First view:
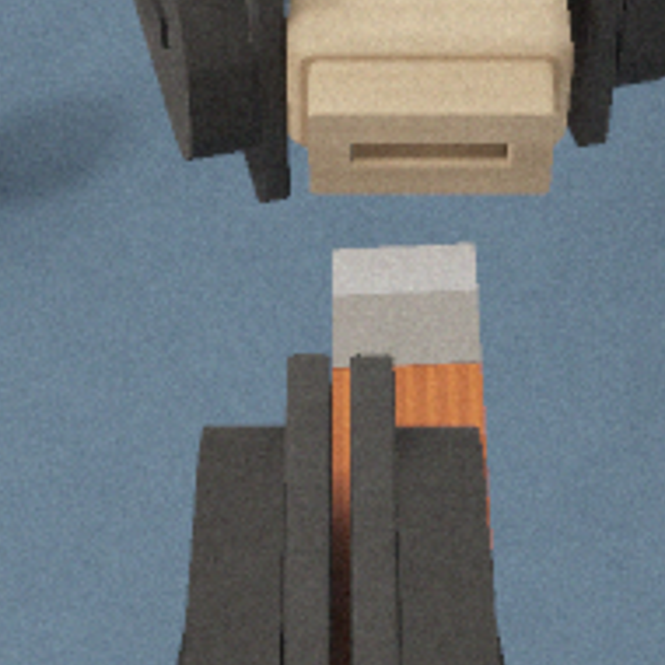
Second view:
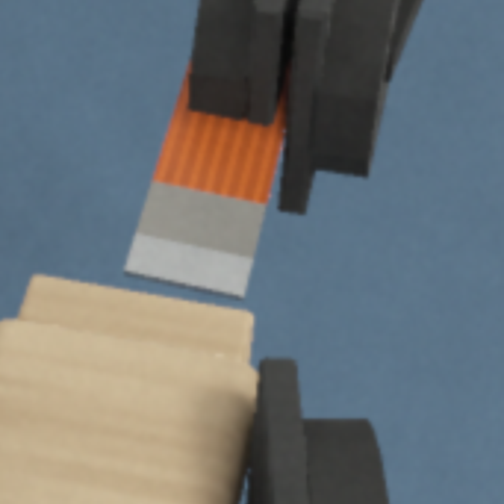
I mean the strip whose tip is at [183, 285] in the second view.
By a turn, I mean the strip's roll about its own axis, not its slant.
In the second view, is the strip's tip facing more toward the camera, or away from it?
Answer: toward
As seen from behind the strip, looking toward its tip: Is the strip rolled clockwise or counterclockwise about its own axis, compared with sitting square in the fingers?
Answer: counterclockwise
